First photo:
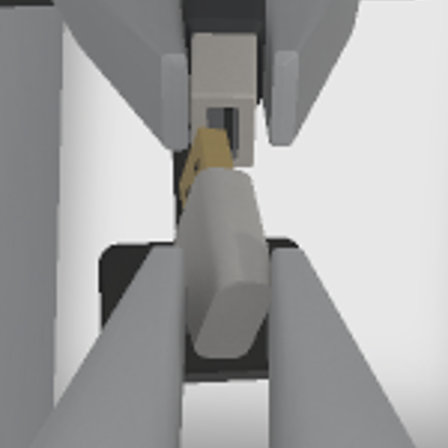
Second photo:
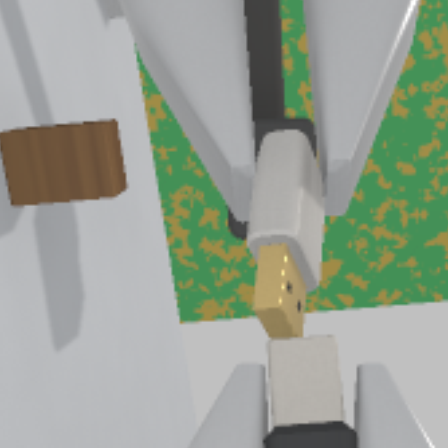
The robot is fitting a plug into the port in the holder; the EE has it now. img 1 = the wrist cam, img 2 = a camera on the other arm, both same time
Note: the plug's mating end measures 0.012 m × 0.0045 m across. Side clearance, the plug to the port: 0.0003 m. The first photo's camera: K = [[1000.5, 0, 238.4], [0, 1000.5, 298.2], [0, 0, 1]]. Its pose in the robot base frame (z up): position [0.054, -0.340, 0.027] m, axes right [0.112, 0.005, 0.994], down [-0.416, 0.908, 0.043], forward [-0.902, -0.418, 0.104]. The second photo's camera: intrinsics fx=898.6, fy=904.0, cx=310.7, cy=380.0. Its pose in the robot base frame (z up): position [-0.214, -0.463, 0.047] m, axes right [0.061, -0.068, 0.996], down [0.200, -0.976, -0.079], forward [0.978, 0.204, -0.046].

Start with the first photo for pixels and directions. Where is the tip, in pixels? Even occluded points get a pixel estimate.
(201, 157)
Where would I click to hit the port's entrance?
(222, 134)
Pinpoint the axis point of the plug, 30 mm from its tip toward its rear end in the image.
(228, 298)
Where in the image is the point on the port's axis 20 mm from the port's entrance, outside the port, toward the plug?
(220, 238)
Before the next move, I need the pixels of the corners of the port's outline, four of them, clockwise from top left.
(206, 107), (239, 107), (237, 159), (207, 158)
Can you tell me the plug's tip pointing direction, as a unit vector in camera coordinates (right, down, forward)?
[-0.15, -0.74, 0.66]
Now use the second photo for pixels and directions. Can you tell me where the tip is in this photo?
(277, 328)
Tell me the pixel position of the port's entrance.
(300, 356)
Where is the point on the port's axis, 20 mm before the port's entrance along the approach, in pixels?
(290, 239)
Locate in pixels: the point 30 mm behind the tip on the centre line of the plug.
(292, 181)
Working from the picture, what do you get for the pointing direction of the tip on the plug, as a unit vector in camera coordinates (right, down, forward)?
[-0.06, 0.87, -0.49]
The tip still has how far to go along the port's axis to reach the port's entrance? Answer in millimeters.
4.8 mm
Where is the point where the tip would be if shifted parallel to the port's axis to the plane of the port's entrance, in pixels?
(280, 358)
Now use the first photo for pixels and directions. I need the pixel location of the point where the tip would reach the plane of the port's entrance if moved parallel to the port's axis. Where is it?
(202, 133)
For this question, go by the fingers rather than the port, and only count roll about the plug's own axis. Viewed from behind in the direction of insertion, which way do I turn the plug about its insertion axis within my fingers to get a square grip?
Anticlockwise
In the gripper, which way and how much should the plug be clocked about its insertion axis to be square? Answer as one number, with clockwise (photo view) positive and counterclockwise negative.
-16°
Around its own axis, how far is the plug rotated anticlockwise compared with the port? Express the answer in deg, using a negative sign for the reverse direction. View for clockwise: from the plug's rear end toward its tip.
-17
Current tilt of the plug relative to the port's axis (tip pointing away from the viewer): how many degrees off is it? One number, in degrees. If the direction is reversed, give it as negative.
11
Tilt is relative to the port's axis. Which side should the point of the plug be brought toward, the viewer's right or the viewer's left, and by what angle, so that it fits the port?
The viewer's right, 8°
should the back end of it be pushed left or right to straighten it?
left
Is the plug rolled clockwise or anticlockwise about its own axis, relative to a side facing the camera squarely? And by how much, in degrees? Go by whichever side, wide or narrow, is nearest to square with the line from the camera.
clockwise, 24°
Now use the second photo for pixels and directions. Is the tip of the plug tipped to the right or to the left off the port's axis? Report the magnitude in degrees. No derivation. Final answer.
left, 8°
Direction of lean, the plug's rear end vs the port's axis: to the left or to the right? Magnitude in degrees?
right, 8°
